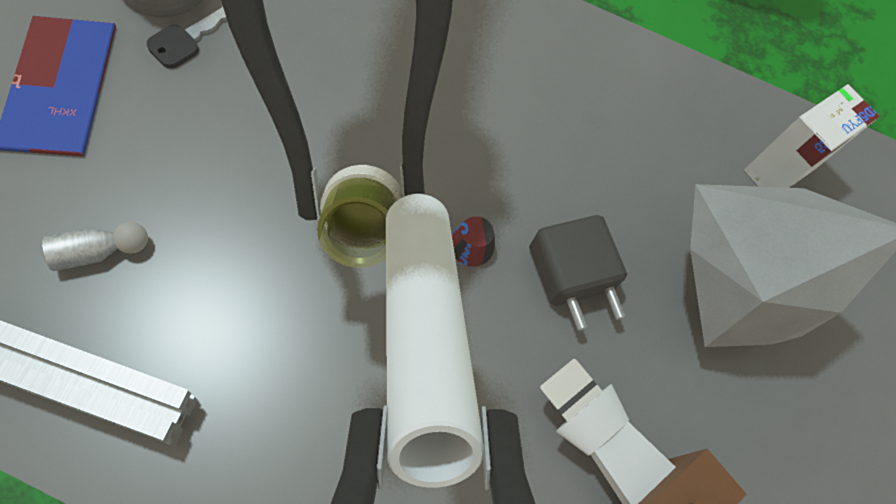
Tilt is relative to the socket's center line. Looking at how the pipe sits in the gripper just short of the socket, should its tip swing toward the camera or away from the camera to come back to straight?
Its tip should swing 3° away from the camera.
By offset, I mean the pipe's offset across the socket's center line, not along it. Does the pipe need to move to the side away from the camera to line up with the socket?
Yes
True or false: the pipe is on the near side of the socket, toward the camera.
True
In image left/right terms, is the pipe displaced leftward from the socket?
No
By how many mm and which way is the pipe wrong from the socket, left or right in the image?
19 mm right
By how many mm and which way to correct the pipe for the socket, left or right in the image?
19 mm left
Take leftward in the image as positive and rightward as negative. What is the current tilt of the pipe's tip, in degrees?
5°
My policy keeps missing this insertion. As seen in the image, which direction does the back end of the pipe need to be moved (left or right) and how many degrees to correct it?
Left, 5 degrees
